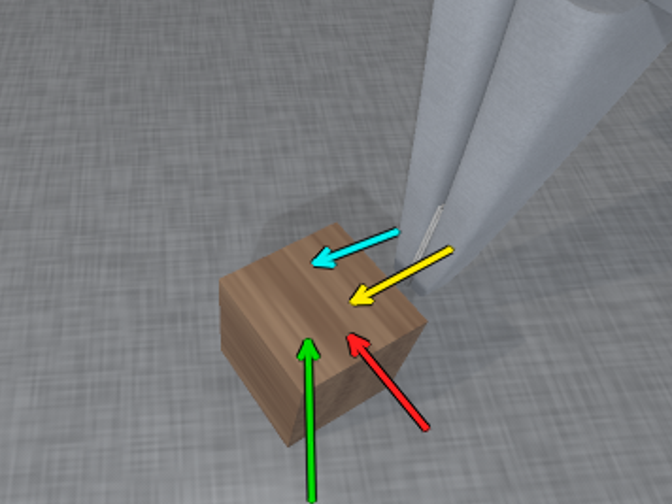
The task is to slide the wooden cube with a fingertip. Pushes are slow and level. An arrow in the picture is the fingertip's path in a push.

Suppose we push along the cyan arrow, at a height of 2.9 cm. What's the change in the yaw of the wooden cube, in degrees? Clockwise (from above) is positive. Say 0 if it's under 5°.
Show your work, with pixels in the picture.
The push goes from (396, 231) to (315, 262).
In the picture, it goes mostly left.
The center of mass is at (311, 337). Projected to the push's height, it's at (313, 327).
The push's line passes above the center of mass.
Pushing left, above the center of mass, turns it counterclockwise.
Answer: -17
